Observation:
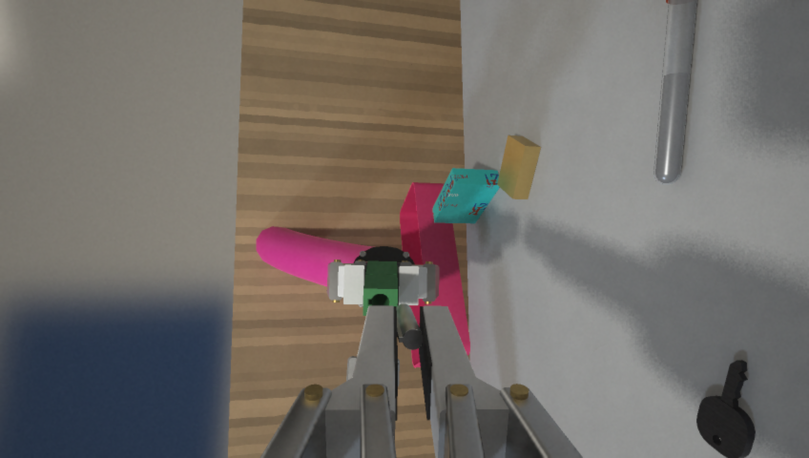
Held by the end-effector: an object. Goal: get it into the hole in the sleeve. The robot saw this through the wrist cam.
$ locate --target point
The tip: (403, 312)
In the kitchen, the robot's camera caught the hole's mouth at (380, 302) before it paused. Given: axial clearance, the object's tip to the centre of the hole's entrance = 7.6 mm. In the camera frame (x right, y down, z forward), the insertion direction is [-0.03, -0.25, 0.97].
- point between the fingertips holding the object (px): (407, 329)
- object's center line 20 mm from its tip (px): (407, 324)
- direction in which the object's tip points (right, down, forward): [-0.09, -0.05, 0.99]
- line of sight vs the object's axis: 15°
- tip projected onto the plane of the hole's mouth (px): (402, 304)
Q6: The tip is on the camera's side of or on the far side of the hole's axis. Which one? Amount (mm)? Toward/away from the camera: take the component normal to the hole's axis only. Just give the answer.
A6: 1 mm to the far side
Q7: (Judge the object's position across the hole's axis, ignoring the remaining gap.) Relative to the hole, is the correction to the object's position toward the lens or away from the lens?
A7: Toward the lens
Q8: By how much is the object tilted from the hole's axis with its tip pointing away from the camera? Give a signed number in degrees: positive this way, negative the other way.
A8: 11
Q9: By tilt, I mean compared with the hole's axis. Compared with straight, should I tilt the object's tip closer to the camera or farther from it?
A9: Closer to the camera.
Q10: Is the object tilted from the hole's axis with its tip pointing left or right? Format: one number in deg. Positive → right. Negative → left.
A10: -3
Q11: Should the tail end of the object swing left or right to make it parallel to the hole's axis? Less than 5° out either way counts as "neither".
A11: neither
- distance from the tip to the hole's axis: 10 mm
